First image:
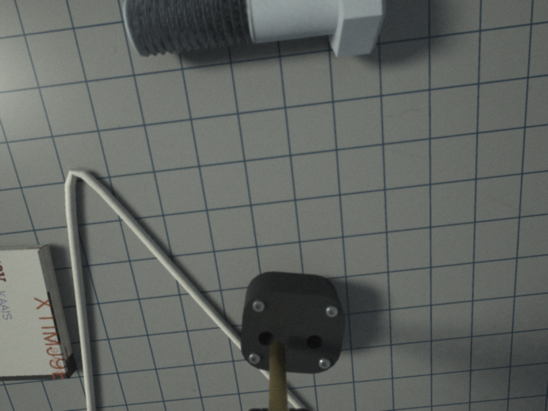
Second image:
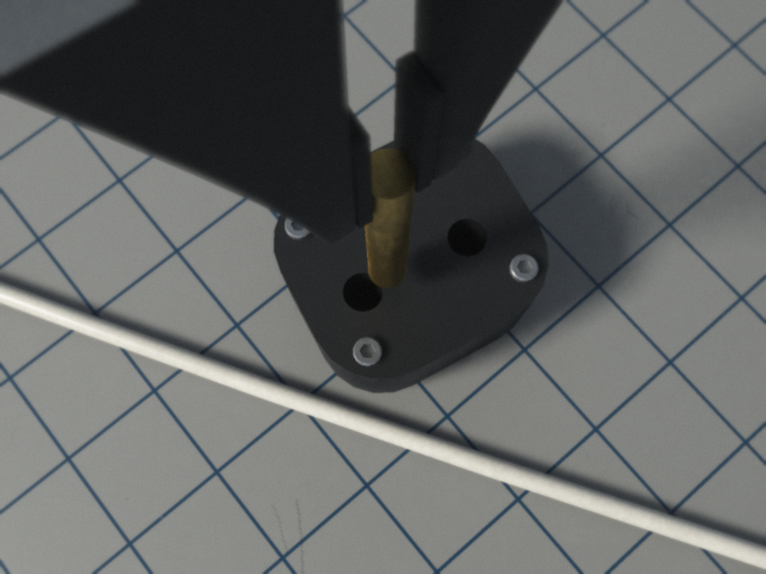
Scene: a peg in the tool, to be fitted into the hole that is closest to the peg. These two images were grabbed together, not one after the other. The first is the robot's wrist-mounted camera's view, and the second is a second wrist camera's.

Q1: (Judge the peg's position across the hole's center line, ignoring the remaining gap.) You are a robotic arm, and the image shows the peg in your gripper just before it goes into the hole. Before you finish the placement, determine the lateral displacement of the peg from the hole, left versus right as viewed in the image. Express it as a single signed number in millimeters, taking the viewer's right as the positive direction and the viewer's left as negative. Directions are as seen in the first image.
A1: +4.0 mm
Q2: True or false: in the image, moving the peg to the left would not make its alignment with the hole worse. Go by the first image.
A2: True
